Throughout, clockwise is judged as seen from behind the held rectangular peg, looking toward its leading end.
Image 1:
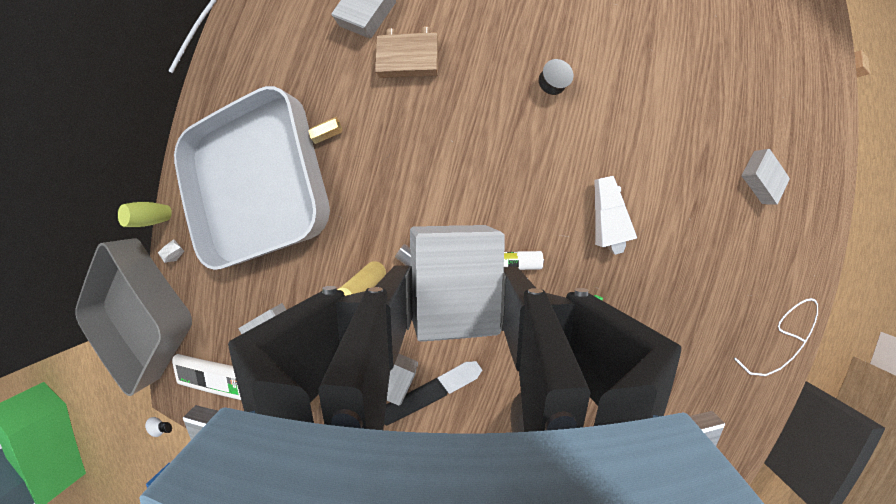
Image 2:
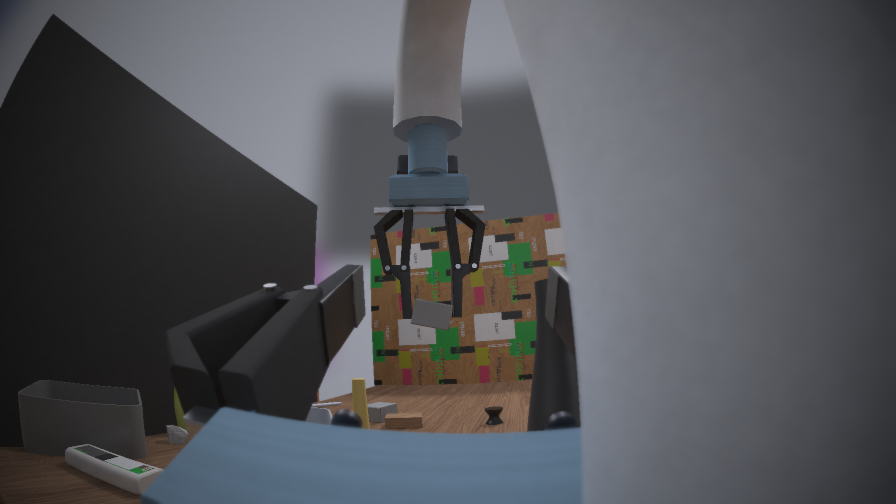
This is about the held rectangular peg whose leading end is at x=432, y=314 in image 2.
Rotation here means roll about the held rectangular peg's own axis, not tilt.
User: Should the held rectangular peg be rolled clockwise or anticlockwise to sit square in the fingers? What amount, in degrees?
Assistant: clockwise, 12°
